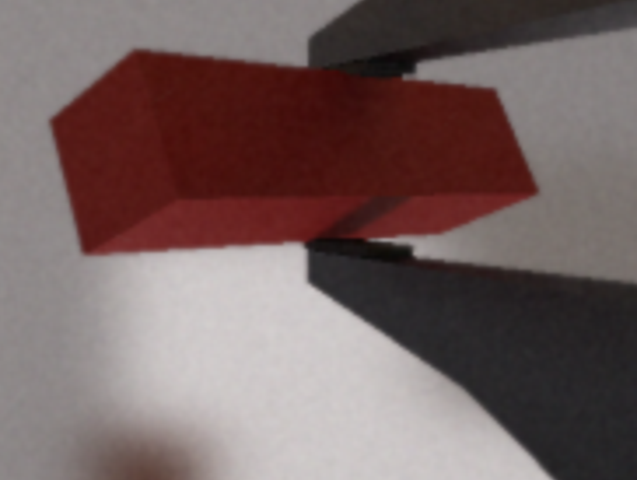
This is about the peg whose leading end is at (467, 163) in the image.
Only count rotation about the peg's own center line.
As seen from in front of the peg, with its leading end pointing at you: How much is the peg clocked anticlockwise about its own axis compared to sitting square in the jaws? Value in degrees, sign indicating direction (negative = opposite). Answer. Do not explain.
-24
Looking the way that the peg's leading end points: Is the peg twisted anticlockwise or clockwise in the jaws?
Anticlockwise
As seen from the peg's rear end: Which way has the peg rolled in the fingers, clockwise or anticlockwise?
Anticlockwise
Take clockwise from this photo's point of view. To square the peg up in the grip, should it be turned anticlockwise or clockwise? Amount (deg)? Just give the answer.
Clockwise, 24°
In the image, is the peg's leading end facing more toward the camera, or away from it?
Away
